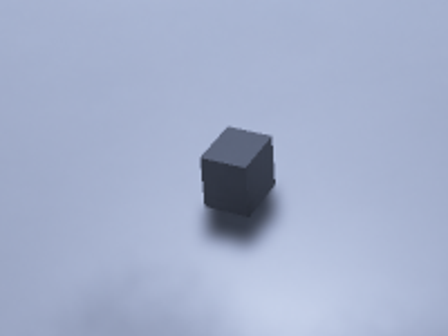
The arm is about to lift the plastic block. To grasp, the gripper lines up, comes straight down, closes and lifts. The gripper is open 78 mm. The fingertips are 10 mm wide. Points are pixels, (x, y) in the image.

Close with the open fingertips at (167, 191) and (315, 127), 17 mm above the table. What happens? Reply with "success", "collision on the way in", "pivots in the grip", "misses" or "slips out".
success
